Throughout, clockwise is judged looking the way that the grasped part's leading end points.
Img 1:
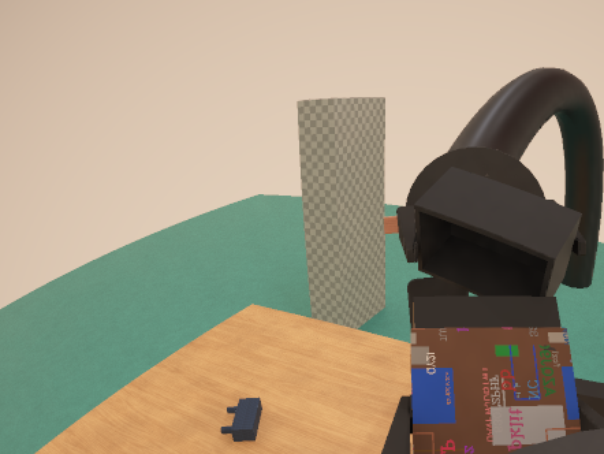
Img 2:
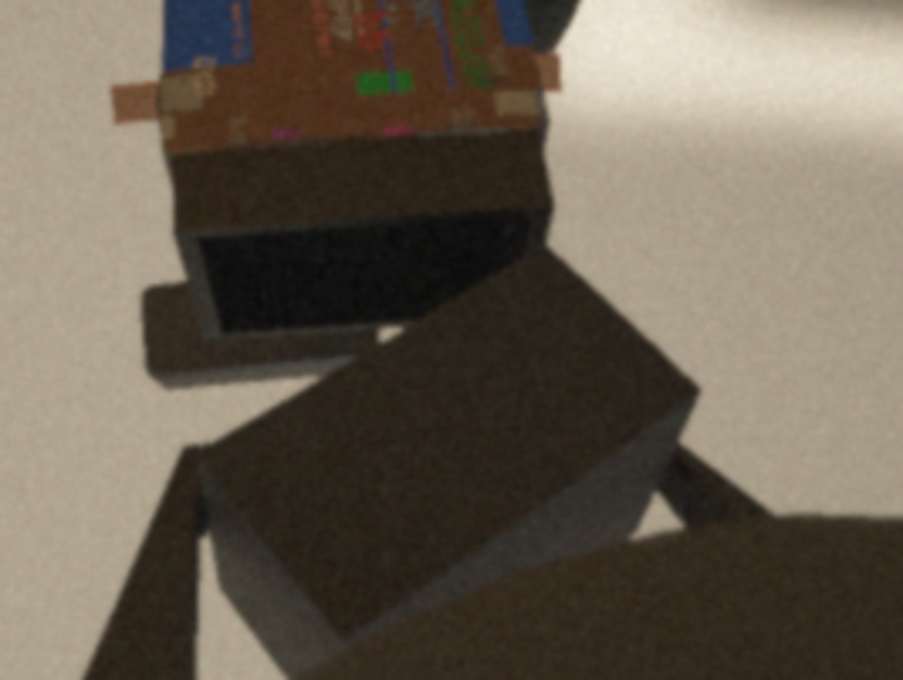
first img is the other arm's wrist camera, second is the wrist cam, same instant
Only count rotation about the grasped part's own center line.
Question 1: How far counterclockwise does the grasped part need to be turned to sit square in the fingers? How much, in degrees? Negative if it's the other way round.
-3
